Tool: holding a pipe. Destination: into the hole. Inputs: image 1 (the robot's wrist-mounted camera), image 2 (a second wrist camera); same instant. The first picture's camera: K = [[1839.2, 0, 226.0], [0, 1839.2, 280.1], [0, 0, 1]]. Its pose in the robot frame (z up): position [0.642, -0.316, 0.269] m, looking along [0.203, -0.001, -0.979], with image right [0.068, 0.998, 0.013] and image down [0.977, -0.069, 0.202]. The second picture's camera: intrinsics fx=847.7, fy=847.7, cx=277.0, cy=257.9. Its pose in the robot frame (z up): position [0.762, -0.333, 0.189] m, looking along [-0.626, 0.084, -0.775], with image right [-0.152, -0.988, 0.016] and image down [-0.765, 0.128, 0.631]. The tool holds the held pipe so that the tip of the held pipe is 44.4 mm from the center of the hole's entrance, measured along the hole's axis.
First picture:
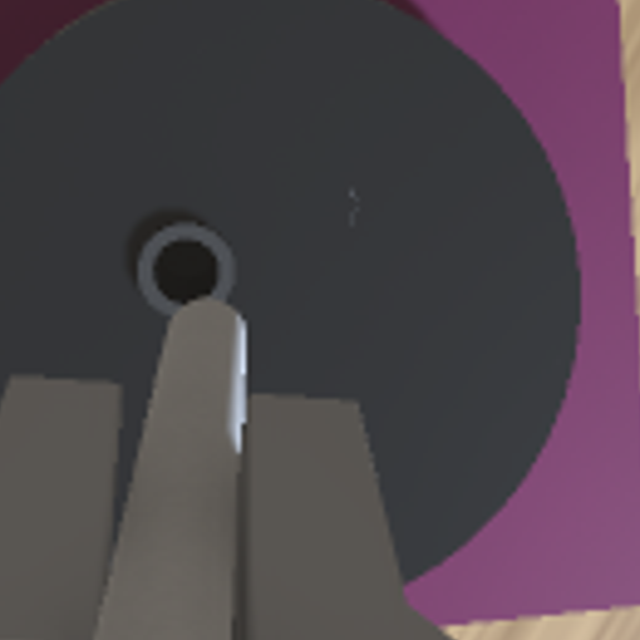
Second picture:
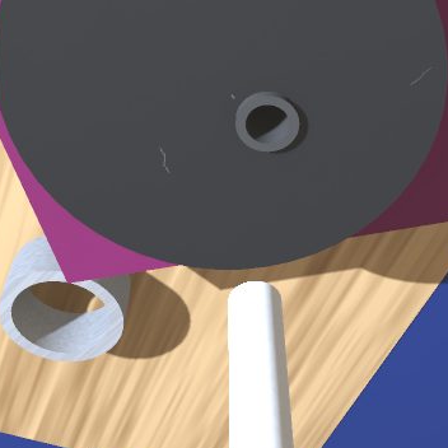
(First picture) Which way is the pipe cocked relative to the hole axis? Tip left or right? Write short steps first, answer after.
Tip at (206, 337)
50 mm back along its center line: (182, 506)
If it were straight, that would be at (209, 507)
The difference has a component of 26.3 px left
At about 14.64 px/mm, that's 26.3 / 14.64 = 1.8 mm
Its back end leans asin(1.8 / 50) = 2° that way, so its tip points right
Final answer: Right
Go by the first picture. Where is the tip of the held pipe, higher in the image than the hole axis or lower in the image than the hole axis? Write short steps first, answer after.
Tip at (206, 337), hole at (186, 271)
Gap along the axis ≈ 44.4 mm
Pushed straight in, it lands at (205, 250)
Its miss has a component of 21.6 px toward the top of the picture
Scale that way ≈ 8.27 px/mm
Offset = 21.6 / 8.27 = 2.6 mm
Final answer: Higher
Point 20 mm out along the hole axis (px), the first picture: (184, 308)
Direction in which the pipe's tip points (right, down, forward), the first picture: [0.02, -0.20, 0.98]
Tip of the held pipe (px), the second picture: (254, 301)
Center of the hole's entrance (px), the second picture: (267, 124)
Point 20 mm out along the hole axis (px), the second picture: (268, 187)
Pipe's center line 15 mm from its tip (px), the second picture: (258, 379)
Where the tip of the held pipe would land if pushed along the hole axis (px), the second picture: (256, 138)
